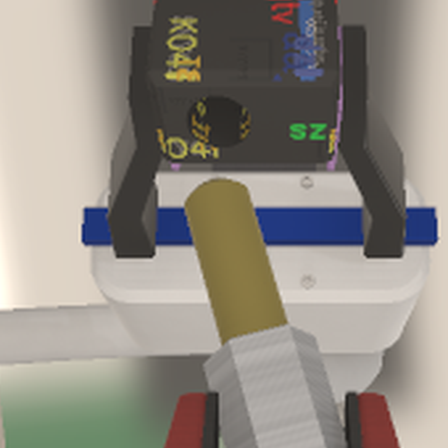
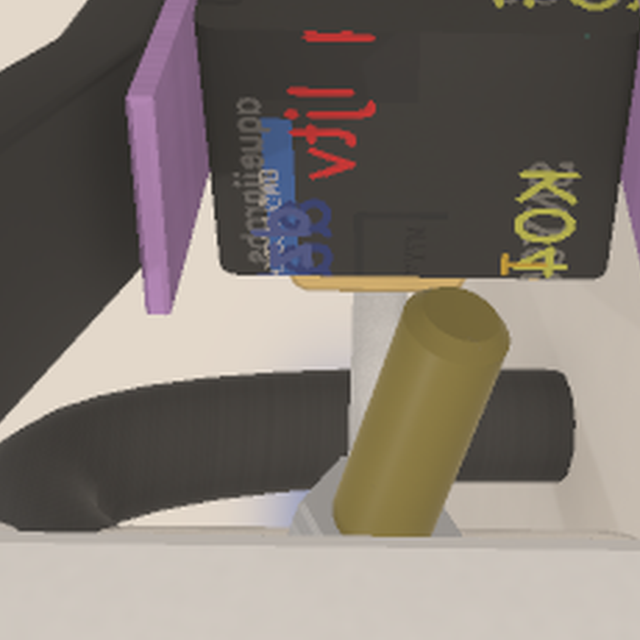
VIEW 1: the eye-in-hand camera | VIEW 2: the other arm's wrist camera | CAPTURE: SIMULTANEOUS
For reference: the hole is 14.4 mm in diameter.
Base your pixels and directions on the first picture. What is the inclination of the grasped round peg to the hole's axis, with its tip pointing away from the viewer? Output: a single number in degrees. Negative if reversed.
-9
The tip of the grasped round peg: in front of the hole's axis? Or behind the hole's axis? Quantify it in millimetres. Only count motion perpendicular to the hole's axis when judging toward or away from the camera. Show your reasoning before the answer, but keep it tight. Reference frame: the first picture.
Tip at (214, 192), hole at (218, 123)
Gap along the axis ≈ 20.0 mm
Pushed straight in, it lands at (218, 122)
Its miss has a component of 0.4 px toward the viewer
Scale that way ≈ 3.6 px/mm
Offset = 0.4 / 3.6 = 0.1 mm
=> In front, 0.1 mm
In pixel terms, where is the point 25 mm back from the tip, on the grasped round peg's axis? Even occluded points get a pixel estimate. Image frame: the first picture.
(245, 300)
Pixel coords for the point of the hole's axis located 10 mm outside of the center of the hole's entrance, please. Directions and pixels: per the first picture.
(216, 157)
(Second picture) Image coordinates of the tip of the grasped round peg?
(461, 313)
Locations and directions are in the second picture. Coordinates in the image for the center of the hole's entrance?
(467, 198)
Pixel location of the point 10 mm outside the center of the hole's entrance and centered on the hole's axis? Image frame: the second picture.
(463, 258)
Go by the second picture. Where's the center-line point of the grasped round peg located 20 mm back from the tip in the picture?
(415, 431)
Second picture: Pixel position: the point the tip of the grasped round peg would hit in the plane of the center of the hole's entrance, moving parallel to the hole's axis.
(467, 197)
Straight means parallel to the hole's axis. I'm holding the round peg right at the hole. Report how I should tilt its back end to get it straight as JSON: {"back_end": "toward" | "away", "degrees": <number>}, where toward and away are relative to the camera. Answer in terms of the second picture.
{"back_end": "away", "degrees": 12}
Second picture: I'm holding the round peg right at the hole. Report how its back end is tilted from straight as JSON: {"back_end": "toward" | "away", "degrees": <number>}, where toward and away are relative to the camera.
{"back_end": "toward", "degrees": 12}
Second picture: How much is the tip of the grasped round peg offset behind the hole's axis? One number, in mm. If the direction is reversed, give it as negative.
+0.1
